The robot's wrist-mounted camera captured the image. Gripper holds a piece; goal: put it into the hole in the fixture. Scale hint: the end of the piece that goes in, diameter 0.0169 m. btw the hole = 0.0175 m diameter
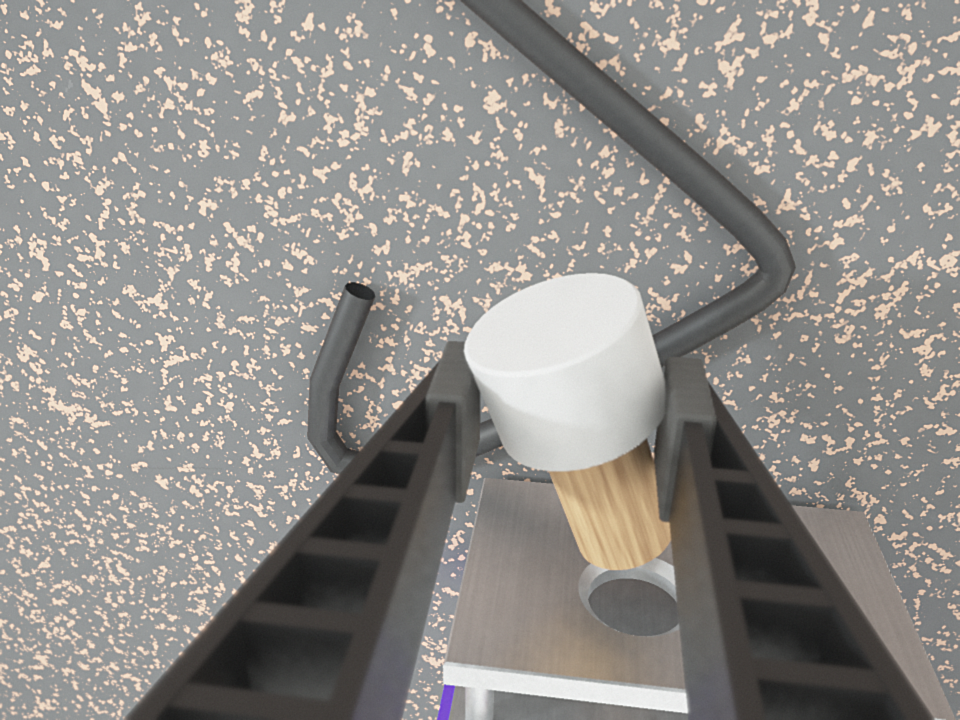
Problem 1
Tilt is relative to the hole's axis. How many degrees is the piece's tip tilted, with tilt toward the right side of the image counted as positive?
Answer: 19°
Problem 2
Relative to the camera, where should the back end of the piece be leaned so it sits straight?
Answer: Away from the camera
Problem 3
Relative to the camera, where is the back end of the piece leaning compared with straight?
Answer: Toward the camera
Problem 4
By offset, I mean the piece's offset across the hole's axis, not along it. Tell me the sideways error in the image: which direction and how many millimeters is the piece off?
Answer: Left, 2.9 mm
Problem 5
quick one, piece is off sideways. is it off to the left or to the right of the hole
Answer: to the left
